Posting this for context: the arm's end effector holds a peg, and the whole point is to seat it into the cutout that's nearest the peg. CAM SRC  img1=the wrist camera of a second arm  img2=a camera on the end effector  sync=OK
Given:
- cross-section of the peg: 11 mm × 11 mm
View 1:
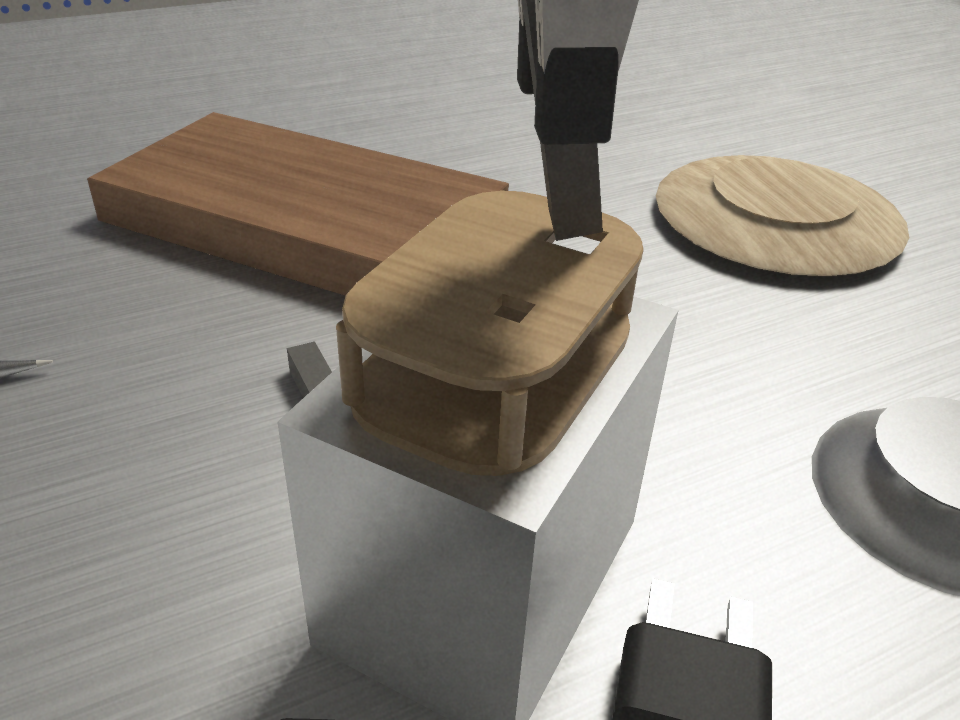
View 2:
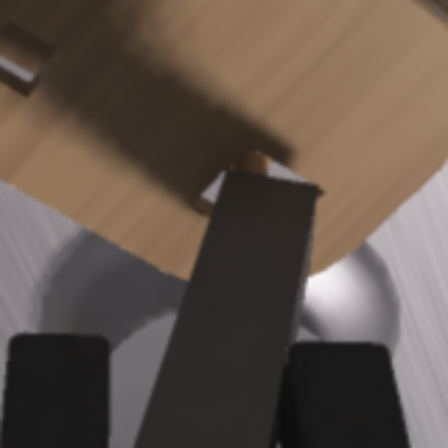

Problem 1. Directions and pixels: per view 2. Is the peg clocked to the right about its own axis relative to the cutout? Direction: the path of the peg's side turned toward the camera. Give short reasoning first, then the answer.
Across its tip, its midline runs from (222, 209) to (314, 227)
Matched to the cutout, that would run from (231, 188) to (304, 248)
So it's rolled about 34° to the left
So: no
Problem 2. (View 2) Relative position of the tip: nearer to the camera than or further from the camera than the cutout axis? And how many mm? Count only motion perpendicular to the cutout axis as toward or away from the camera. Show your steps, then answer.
View 2: tip at (267, 218), cutout at (257, 199)
View 1: tip at (575, 220), cutout at (576, 236)
Let g be the gap along the axis, d the offset away from view 2's camera, and s the offset to the right in view 2
s ≈ 1.0 mm
In view 2 it looks 2.2 mm out along the axis: 0.68 g + 0.73 d = 2.2
In view 1 it looks -0.8 mm across the axis (right is positive): 0.92 d - 0.4 s = -0.8
Solving: g = 3.7 mm, d = -0.4 mm
So: nearer, 0.4 mm
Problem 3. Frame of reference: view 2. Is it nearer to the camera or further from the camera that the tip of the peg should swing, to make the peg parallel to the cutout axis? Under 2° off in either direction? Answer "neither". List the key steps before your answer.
Tip at (267, 218)
30 mm back along its center line: (227, 378)
If it were straight, that would be at (293, 439)
The difference has a component of 53.2 px nearer to the camera
At about 7.21 px/mm, that's 53.2 / 7.21 = 7.4 mm
Its tail end leans asin(7.4 / 30) = 14° that way, so its tip points further from the camera
So: nearer
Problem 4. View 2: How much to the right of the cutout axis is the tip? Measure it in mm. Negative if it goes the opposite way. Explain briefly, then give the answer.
Tip at (267, 218), cutout at (257, 199)
Gap along the axis ≈ 3.8 mm
Pushed straight in, it lands at (265, 195)
Its miss has a component of 8.6 px to the right
Scale that way ≈ 8.27 px/mm
Offset = 8.6 / 8.27 = 1.0 mm
So: 1.0
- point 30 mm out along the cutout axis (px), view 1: (591, 115)
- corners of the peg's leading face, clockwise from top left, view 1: (548, 209), (593, 200), (603, 232), (556, 241)
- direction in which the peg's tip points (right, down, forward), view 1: [0.16, 0.60, 0.78]
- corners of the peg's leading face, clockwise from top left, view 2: (225, 168), (318, 184), (310, 268), (218, 251)
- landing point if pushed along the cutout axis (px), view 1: (573, 234)
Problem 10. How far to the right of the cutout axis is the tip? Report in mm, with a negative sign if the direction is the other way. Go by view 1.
-0.8
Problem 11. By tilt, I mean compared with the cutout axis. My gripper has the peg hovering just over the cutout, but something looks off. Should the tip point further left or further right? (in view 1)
Further left.
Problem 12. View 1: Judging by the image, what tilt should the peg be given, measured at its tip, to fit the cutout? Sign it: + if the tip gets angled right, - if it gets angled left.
-9°
